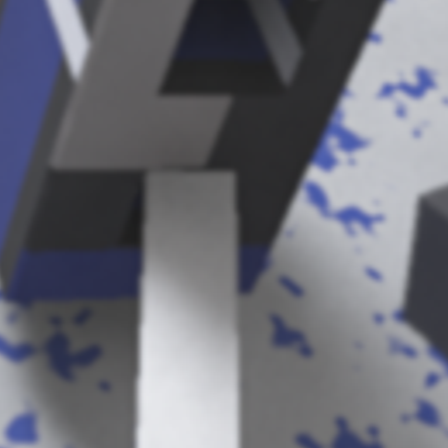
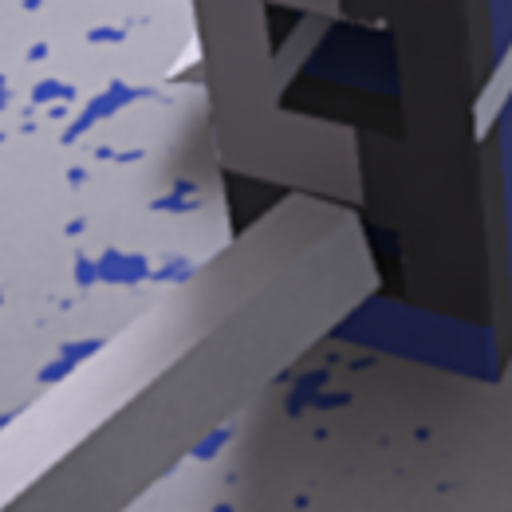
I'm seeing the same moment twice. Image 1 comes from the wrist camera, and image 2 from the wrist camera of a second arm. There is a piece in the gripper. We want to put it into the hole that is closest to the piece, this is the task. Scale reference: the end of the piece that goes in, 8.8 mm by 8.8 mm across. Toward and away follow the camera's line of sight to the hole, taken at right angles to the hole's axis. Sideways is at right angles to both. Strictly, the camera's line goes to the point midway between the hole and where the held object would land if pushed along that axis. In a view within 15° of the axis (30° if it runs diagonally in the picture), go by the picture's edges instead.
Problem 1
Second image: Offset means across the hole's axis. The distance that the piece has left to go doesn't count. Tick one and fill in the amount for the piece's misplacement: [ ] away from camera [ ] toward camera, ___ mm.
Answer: Toward camera, 4.4 mm
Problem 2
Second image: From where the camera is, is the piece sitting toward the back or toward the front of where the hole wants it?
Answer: front
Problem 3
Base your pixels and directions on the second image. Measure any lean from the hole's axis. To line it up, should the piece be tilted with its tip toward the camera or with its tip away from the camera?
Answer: Tilt it 8° with its tip away from the camera.
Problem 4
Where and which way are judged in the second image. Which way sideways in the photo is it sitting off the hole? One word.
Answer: left
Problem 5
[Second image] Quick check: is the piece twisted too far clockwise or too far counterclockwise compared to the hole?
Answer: counterclockwise
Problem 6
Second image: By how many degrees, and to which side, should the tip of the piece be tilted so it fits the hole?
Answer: 15° to the left
